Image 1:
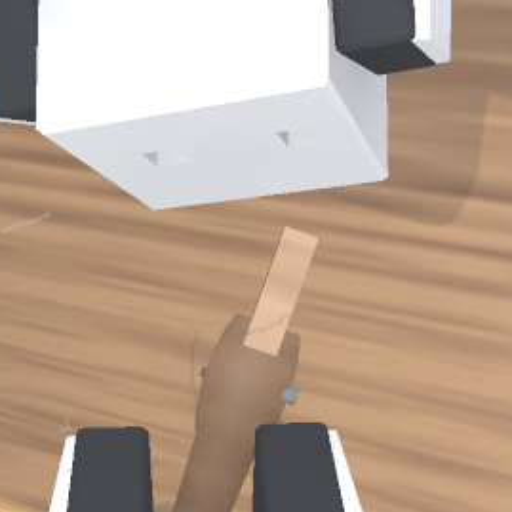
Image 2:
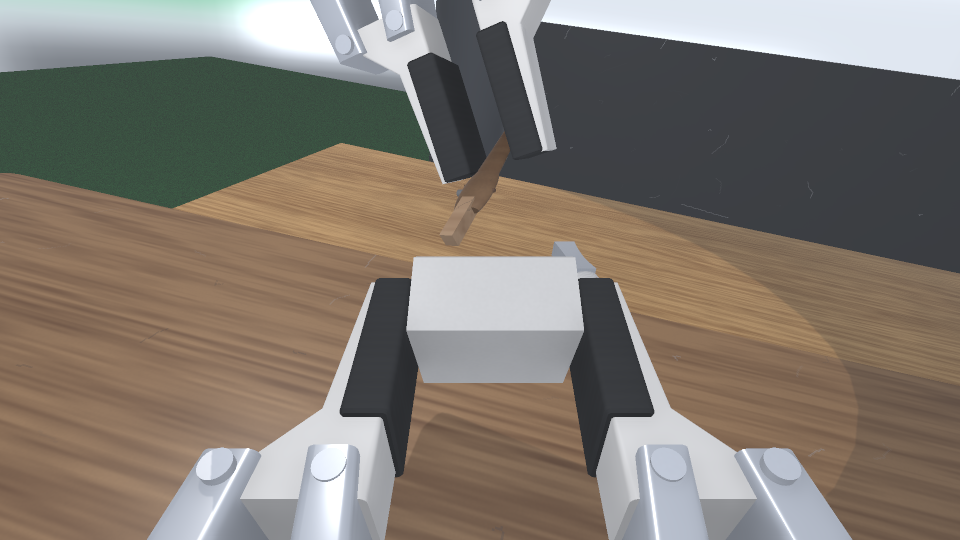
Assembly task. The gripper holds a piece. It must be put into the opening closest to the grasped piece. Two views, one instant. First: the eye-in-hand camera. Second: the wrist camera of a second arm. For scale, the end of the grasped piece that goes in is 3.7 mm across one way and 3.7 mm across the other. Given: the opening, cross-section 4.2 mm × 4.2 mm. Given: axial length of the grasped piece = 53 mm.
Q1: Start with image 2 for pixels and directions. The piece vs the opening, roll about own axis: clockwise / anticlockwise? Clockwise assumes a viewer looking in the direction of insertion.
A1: clockwise
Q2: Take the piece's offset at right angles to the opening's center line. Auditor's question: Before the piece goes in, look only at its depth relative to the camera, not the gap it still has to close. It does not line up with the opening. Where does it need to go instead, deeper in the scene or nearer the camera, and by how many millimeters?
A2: Deeper in the scene, 1 mm
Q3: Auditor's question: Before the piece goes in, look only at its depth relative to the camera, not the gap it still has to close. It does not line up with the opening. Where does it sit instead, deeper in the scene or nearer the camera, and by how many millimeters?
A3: Nearer the camera, 1 mm
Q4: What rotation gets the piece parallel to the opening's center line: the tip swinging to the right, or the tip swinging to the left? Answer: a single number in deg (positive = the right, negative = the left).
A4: 22
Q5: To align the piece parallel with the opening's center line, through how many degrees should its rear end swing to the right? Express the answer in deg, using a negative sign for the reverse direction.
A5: -22
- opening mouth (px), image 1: (301, 137)
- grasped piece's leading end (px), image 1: (300, 233)
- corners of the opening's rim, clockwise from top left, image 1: (276, 132), (314, 126), (325, 141), (288, 146)
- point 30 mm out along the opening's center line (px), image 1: (302, 410)
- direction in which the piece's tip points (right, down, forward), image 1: [0.33, -0.94, -0.10]
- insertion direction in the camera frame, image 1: [0.00, -1.00, 0.09]
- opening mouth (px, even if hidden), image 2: (448, 283)
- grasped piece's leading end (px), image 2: (448, 240)
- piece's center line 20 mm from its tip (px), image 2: (481, 184)
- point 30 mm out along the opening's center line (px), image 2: (453, 183)
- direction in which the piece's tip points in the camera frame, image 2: [-0.37, 0.75, -0.54]
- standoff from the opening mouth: 11 mm
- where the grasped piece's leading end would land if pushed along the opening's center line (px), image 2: (446, 281)
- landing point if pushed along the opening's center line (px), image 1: (300, 133)
